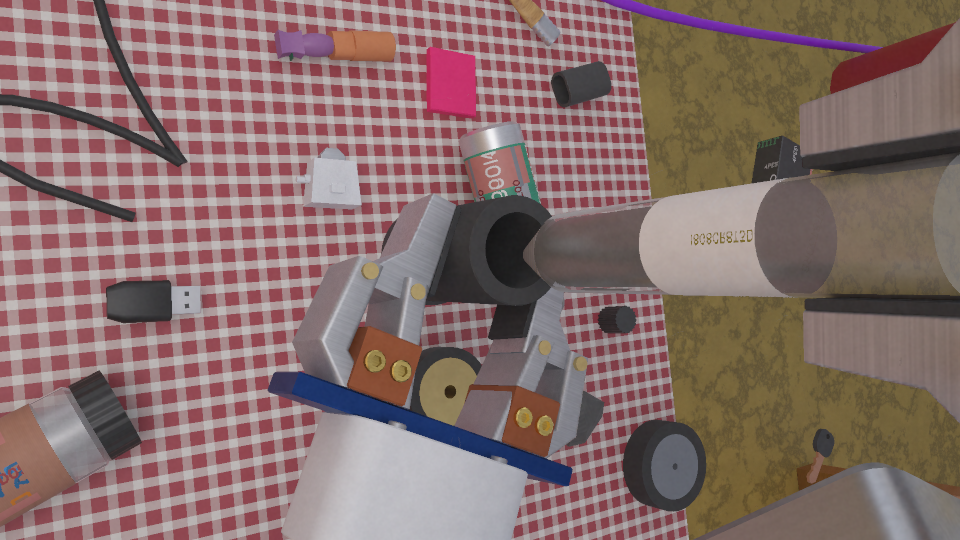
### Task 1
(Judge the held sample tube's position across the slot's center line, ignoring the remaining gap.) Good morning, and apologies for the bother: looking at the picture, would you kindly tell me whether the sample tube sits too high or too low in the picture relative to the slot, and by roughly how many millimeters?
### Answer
Too low, by 2 mm
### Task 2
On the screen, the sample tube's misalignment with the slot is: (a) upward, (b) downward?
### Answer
(b) downward
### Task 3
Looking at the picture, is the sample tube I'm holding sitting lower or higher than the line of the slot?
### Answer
lower
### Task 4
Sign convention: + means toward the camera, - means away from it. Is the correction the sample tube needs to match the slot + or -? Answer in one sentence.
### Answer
The correction is +.
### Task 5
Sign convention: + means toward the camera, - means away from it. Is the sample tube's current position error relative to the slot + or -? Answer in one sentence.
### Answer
The error is -.
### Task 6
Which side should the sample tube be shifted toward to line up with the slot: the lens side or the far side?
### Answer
the lens side
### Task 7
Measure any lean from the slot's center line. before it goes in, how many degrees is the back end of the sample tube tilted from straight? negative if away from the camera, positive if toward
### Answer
+2°
